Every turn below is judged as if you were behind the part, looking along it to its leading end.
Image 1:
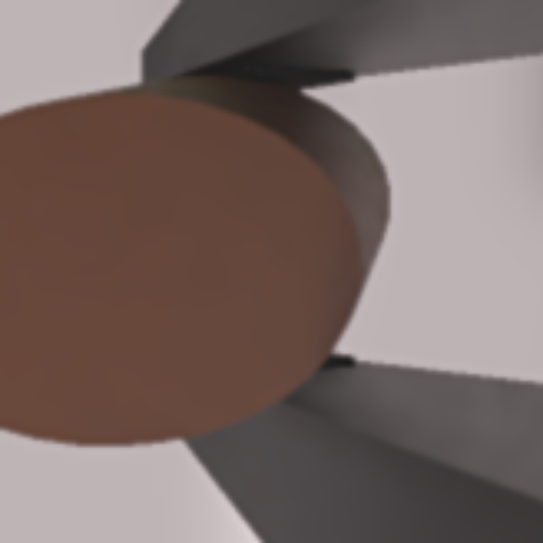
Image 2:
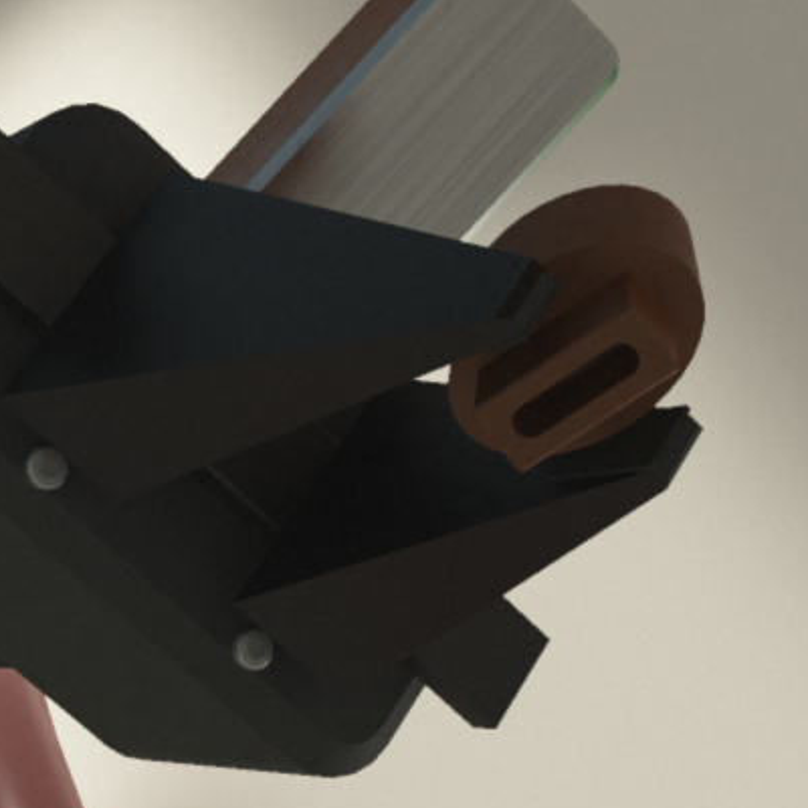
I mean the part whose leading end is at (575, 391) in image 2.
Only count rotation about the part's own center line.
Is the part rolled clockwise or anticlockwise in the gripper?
Anticlockwise
